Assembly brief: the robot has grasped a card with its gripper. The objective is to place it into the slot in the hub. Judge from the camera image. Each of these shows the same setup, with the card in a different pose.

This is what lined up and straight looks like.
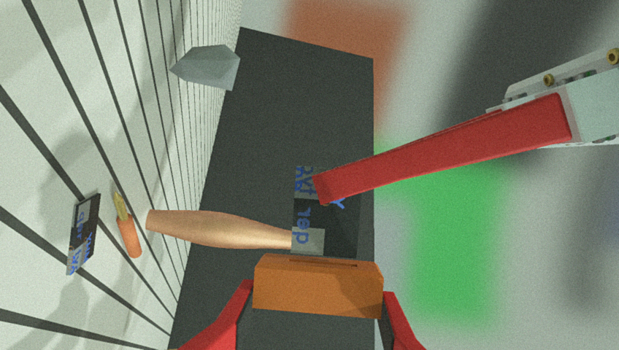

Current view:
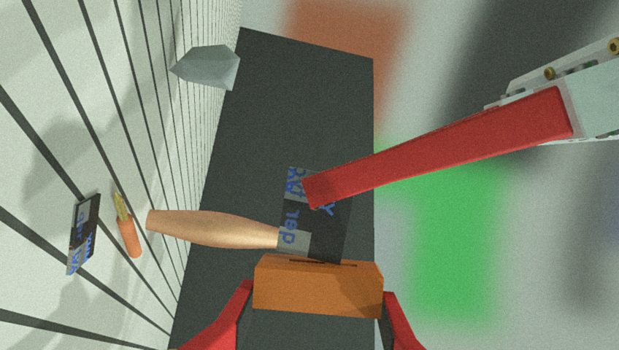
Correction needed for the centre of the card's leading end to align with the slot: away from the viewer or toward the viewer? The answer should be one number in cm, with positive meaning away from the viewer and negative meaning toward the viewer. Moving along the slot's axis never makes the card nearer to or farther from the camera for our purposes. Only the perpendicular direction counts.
-0.01

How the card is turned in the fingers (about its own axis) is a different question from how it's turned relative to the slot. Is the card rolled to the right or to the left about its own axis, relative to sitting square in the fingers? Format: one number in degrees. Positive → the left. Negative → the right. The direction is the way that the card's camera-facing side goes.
+3

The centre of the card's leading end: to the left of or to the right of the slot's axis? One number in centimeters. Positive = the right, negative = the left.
-0.56

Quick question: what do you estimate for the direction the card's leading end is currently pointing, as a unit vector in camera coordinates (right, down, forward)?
[-0.17, 0.96, 0.20]

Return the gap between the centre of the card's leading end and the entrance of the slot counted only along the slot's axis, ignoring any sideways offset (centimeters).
0.17 cm

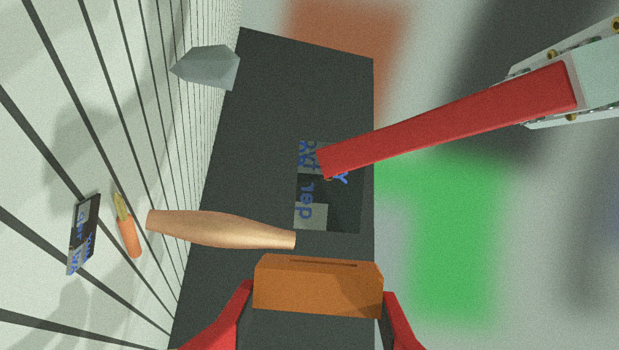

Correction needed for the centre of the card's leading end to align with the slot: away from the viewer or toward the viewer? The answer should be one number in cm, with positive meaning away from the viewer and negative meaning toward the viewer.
0.00

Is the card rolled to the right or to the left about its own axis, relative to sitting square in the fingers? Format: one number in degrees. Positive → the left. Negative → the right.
0

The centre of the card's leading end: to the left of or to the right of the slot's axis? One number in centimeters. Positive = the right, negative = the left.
+0.04

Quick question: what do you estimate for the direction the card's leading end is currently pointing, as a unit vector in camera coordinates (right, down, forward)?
[-0.08, 1.00, 0.04]

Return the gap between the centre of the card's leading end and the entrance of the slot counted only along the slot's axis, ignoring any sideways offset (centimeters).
1.19 cm

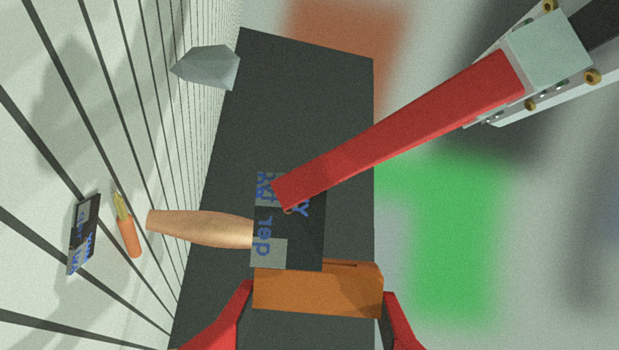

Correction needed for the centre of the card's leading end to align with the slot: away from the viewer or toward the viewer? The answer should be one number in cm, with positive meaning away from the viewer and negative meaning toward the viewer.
+1.22

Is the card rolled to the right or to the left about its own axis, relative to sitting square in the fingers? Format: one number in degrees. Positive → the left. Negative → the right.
0

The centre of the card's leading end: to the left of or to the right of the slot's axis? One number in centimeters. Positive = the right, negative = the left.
-1.27

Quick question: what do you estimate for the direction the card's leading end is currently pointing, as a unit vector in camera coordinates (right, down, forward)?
[-0.07, 0.99, -0.13]

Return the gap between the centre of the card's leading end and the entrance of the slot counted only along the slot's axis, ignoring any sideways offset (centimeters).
0.04 cm

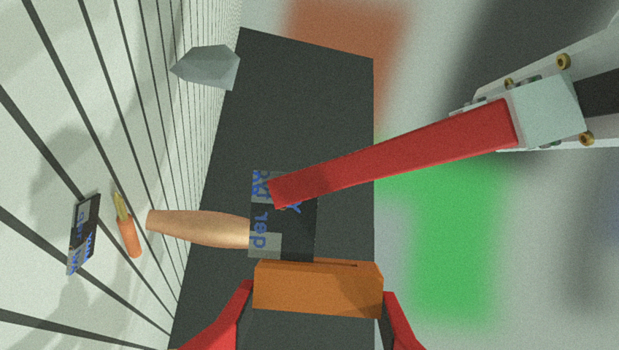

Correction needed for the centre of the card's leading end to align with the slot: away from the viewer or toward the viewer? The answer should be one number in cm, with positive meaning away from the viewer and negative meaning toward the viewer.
0.00

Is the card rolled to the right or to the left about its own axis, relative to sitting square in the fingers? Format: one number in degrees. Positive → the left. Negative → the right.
0

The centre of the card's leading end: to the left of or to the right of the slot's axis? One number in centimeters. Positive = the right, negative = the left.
-1.54

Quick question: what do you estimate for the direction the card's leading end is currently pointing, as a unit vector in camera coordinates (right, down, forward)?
[-0.07, 1.00, 0.04]

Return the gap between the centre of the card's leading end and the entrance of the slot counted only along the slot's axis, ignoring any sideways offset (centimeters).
0.02 cm

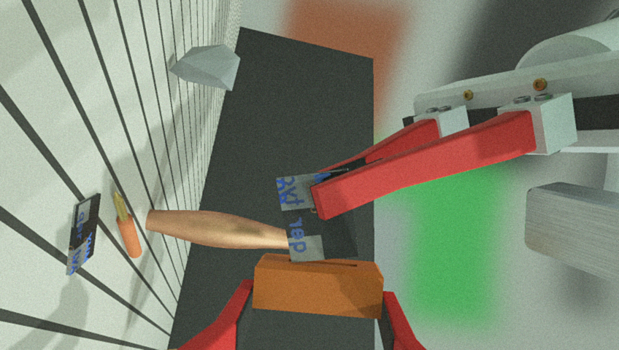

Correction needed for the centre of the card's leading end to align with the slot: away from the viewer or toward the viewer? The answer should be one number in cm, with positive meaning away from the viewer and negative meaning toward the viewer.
+0.37

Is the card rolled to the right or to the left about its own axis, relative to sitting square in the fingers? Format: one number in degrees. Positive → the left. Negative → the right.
+32

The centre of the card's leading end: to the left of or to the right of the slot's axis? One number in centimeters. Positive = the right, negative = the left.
+0.07

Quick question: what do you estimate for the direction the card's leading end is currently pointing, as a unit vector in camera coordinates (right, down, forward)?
[0.15, 0.94, 0.29]

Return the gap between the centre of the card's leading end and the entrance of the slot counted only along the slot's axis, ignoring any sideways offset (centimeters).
0.27 cm

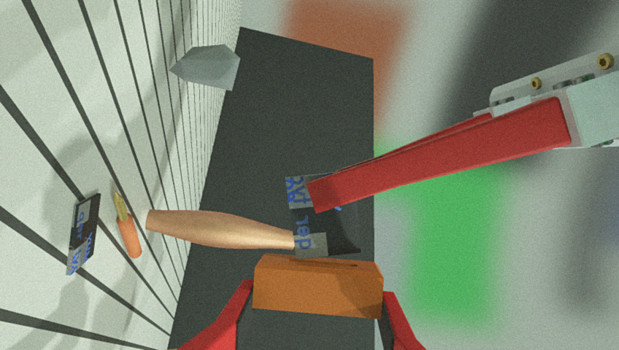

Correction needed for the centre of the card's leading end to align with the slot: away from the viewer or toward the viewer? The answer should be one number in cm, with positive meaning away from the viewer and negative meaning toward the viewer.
-0.25

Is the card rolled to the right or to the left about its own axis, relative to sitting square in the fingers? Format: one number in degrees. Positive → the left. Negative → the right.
+3

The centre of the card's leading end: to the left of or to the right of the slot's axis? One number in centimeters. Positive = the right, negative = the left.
+0.19

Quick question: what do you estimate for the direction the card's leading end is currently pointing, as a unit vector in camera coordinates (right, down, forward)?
[0.11, 0.95, 0.30]

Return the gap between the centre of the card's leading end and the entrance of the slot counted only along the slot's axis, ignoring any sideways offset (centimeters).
0.25 cm

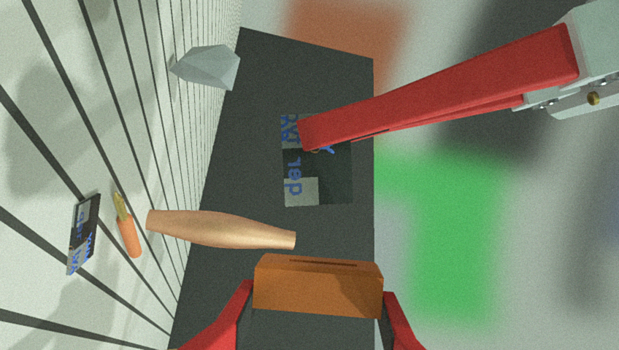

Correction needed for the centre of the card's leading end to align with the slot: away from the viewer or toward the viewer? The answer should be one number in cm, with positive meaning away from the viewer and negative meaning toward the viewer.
+0.36

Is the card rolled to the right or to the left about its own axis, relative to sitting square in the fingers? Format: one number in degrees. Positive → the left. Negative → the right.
-13

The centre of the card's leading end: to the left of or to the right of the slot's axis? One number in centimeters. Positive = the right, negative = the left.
-0.28

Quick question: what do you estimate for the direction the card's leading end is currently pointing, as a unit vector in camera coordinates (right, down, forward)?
[0.05, 1.00, 0.04]

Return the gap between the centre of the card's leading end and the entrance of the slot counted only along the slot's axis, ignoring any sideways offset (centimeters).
2.17 cm
